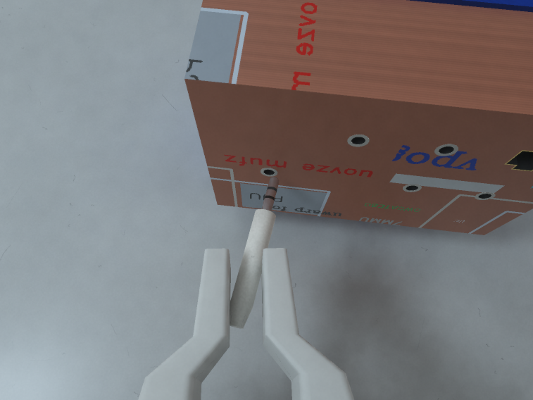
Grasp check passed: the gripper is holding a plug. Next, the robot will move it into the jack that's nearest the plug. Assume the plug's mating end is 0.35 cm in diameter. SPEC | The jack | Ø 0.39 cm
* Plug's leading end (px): x=274, y=178
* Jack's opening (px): x=269, y=172
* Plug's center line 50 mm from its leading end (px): x=237, y=318
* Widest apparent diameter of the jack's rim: 11 px
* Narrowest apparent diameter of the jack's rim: 5 px
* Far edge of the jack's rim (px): x=268, y=174
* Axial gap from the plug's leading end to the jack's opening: 1.7 mm
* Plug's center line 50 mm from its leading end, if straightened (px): x=257, y=322
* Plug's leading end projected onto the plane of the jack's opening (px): x=275, y=174
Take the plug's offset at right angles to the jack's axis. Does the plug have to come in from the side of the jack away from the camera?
Yes
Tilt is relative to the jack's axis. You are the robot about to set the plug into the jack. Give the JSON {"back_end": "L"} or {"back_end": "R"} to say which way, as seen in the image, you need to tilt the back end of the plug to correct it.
{"back_end": "R"}
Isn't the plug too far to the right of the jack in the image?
Yes
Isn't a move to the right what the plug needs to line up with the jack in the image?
No
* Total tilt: 7°
